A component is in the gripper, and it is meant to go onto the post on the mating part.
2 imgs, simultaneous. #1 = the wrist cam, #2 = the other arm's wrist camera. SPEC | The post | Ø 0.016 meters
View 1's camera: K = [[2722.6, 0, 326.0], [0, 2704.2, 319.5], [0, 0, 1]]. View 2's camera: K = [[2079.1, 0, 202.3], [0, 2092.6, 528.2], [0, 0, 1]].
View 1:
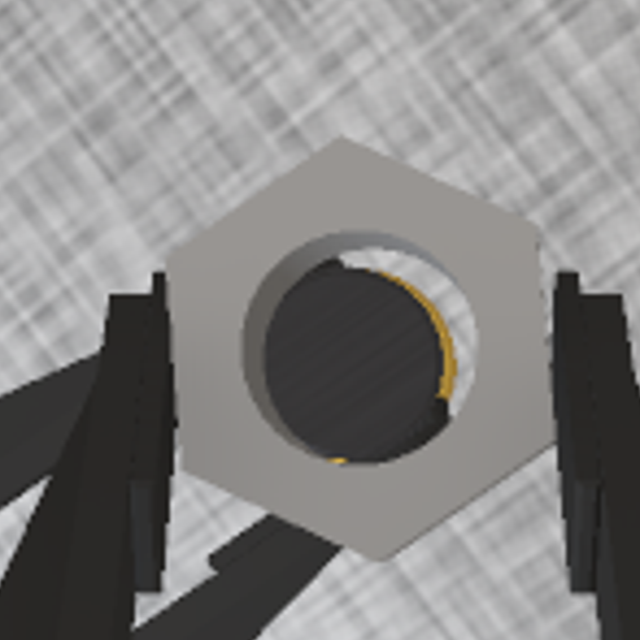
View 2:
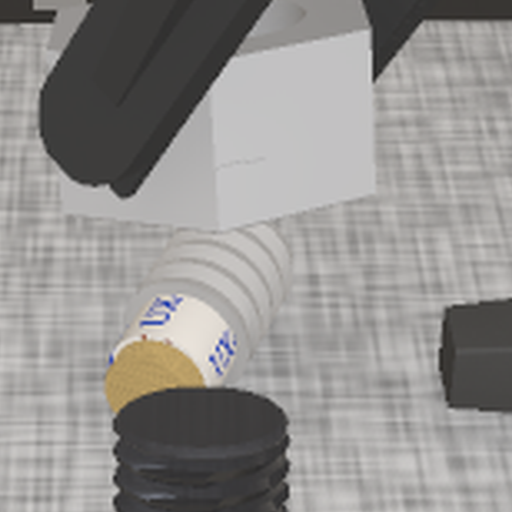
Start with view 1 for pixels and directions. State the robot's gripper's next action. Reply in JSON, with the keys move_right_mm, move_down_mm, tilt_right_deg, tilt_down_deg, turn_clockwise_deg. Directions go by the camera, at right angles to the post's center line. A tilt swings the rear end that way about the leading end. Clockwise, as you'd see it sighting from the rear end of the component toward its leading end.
{"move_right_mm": -2.6, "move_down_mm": 0.1, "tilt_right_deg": 3, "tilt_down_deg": 2, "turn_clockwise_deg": 0}
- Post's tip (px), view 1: [345, 363]
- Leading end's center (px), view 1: [373, 358]
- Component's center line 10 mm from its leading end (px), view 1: [362, 350]
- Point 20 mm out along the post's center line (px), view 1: [337, 360]
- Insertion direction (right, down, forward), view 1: [0.04, 0.03, 1.00]
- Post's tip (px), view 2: [201, 415]
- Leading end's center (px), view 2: [218, 180]
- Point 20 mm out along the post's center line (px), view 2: [201, 192]
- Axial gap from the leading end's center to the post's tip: 20 mm
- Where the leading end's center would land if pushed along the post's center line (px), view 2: [217, 406]
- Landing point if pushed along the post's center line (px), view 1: [378, 362]
